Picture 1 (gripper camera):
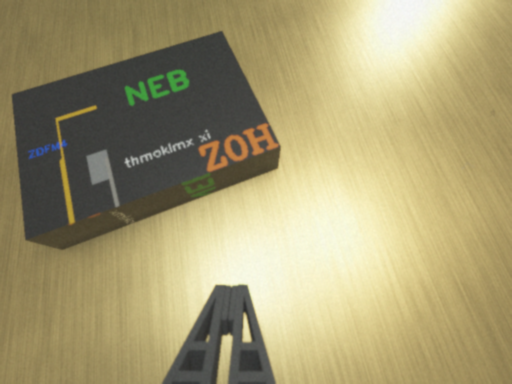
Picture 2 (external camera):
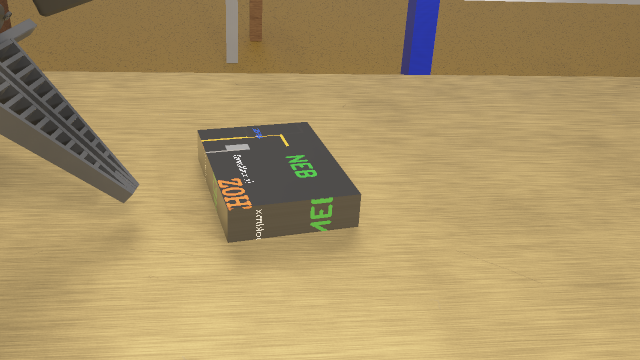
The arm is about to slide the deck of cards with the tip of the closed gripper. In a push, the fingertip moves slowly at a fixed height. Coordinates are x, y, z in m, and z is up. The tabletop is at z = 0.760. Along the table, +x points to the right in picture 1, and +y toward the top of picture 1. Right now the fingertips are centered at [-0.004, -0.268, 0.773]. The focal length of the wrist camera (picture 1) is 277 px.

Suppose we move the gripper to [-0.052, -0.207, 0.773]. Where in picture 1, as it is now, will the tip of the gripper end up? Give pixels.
[126, 140]

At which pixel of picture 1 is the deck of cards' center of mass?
[148, 132]

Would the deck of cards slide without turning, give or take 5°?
No.

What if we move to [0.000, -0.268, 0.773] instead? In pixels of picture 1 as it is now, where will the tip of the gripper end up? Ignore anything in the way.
[244, 292]

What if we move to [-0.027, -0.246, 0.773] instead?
[175, 229]
